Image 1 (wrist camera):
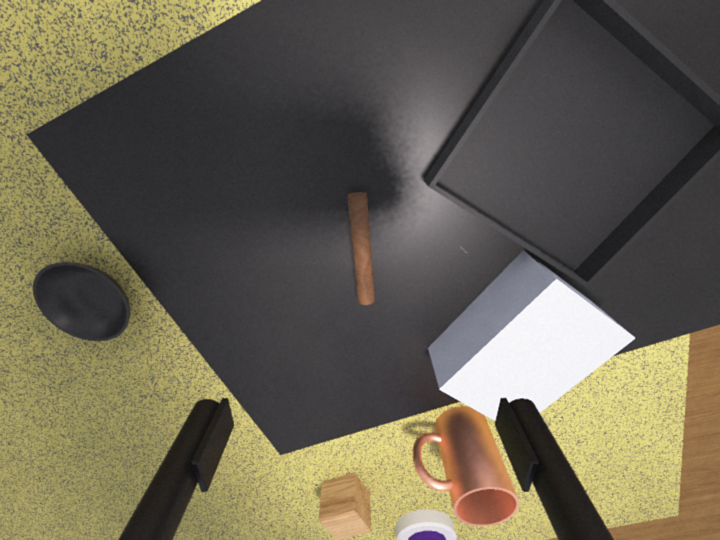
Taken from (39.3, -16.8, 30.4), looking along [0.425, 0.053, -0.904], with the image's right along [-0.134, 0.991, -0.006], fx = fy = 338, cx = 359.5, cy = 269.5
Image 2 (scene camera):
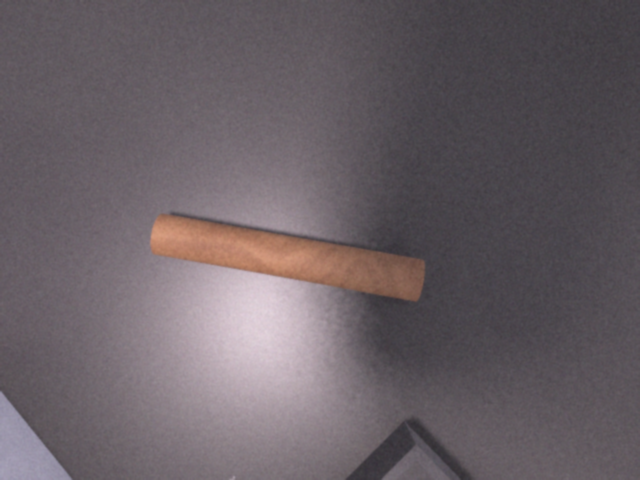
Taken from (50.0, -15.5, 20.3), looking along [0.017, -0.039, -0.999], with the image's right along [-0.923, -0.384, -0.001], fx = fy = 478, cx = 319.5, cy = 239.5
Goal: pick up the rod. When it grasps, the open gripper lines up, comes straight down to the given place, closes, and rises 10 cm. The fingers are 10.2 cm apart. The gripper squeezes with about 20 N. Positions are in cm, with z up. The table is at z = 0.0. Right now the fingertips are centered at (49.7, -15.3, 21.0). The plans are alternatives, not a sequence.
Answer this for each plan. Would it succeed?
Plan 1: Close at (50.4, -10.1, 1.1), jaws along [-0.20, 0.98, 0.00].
No
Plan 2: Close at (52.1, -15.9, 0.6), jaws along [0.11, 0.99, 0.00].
Yes
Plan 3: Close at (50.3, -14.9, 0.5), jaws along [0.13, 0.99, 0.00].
Yes
